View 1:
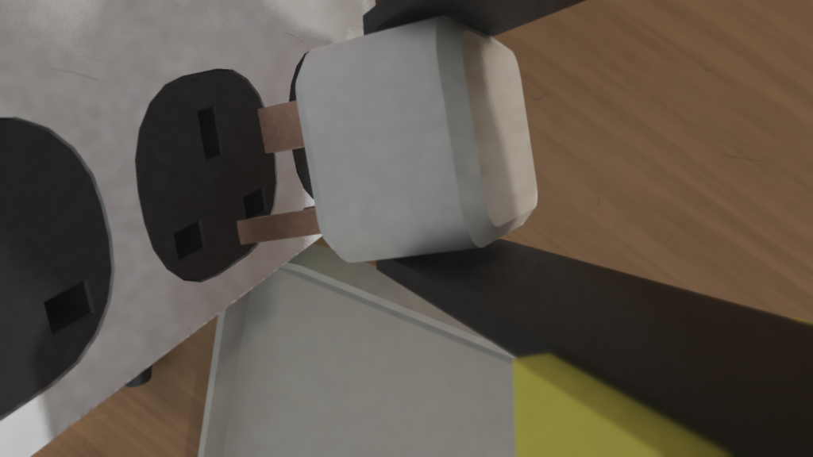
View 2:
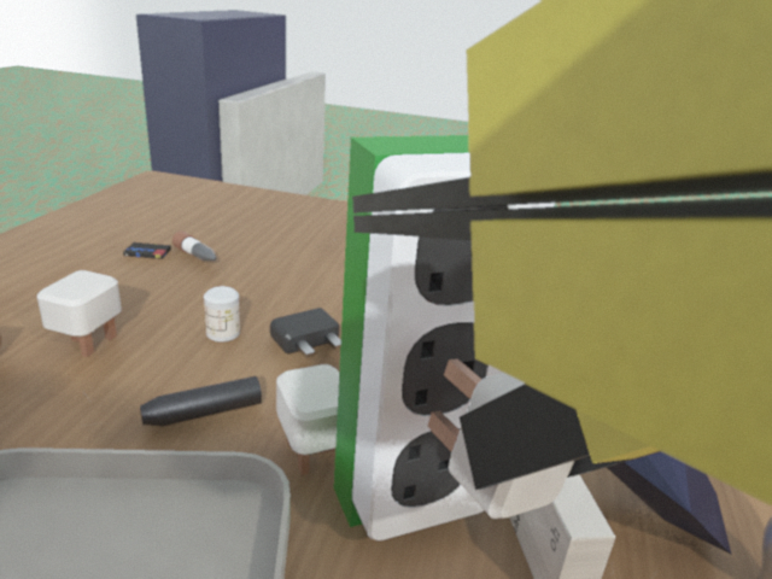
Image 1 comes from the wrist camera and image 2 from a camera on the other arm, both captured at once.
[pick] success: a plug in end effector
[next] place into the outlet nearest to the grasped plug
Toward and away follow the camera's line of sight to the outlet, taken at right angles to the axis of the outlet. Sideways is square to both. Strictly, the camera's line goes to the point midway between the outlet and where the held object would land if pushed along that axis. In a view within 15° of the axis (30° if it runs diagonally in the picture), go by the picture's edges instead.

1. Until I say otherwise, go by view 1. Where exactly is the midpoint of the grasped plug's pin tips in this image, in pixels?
(272, 172)

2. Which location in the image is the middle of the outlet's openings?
(217, 173)

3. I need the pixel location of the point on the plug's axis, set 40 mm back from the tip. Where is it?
(480, 134)

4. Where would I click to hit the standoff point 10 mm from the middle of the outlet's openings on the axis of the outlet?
(263, 174)

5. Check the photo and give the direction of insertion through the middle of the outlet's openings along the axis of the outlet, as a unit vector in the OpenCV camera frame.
[-0.94, -0.04, 0.34]

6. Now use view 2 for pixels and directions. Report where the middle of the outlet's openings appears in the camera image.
(447, 370)

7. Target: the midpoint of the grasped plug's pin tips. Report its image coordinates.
(460, 390)

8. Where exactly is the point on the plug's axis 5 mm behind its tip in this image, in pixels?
(469, 397)

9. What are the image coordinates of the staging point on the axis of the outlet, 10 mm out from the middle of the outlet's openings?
(459, 385)

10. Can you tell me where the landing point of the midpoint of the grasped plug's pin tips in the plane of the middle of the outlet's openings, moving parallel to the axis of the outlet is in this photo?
(447, 372)

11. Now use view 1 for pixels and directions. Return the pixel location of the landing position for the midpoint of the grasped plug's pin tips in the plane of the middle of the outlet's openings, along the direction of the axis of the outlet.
(220, 171)

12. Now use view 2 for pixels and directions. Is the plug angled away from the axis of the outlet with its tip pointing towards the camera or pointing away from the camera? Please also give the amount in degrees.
Towards, 6°

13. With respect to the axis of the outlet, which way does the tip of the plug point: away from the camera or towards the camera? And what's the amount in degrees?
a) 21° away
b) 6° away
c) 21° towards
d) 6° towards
d

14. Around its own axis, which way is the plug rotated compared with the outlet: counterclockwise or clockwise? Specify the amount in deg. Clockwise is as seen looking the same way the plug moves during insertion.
Clockwise, 12°

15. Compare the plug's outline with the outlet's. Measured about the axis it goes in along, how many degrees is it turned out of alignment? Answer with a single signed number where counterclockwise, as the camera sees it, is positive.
-12 degrees

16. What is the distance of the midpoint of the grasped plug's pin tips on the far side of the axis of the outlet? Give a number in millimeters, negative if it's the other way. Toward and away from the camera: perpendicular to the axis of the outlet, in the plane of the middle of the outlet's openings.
1

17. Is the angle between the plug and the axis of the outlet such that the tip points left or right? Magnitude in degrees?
Left, 8°

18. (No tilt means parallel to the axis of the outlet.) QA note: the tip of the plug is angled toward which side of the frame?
Left

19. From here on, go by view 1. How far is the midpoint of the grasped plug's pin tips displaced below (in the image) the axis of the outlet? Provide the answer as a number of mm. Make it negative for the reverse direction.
0

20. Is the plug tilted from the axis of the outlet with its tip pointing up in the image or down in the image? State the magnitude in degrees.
Down, 10°
